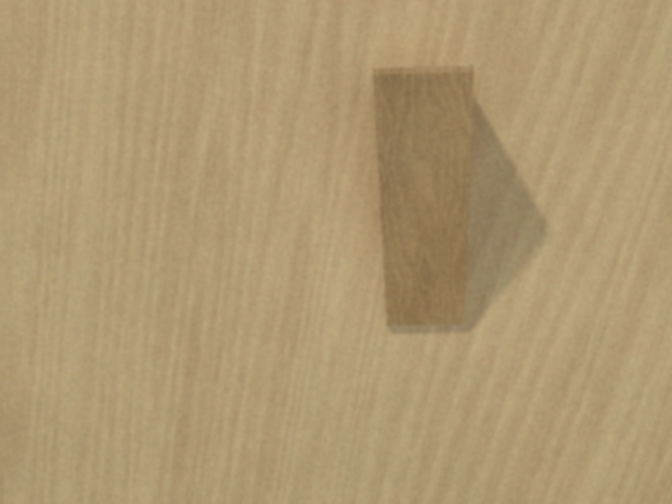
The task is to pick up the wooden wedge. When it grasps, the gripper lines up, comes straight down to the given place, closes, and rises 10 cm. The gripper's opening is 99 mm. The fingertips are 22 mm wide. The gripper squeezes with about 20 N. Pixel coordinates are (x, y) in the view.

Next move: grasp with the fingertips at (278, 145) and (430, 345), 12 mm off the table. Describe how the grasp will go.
It slips out of the fingers as they lift.
